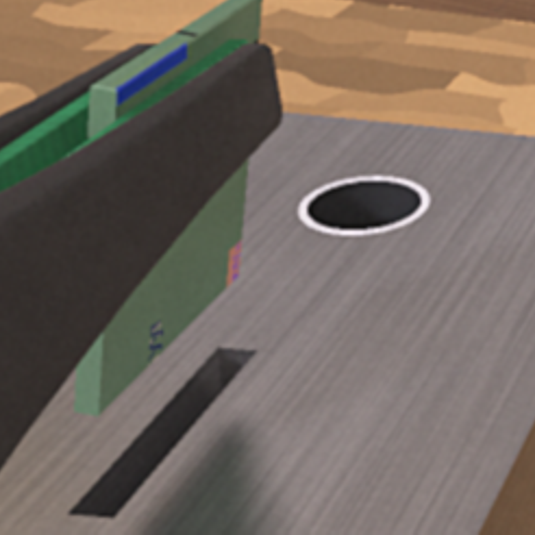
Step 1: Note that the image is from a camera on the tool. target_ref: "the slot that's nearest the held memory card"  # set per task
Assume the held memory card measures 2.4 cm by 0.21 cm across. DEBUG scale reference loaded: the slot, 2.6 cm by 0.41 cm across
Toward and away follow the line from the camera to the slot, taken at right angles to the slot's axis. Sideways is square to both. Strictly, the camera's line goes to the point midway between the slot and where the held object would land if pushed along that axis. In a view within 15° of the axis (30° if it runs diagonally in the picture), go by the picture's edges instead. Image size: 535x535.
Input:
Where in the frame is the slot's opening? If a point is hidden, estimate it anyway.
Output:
(170, 425)
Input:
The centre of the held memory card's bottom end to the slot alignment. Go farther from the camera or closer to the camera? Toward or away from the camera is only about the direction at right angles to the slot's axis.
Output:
closer
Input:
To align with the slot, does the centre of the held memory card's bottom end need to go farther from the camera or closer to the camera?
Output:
closer
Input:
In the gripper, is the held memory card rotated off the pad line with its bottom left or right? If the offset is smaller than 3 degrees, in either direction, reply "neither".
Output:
left
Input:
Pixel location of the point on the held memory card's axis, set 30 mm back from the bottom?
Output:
(183, 55)
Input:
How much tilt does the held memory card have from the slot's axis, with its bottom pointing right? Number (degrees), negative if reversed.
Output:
-6.1
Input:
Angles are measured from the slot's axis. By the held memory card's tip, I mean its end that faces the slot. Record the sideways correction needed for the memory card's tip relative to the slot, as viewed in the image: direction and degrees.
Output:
Right, 6.1°
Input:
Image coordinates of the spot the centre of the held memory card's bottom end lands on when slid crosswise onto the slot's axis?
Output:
(164, 345)
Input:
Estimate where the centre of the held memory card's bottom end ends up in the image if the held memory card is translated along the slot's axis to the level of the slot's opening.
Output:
(169, 419)
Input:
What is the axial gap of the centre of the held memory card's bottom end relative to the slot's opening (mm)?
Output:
9.0 mm
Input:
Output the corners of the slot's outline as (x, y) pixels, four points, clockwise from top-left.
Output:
(218, 347), (257, 350), (114, 518), (66, 514)
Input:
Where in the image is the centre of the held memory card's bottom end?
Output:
(163, 339)
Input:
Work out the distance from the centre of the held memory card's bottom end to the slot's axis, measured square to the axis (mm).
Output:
1.0 mm
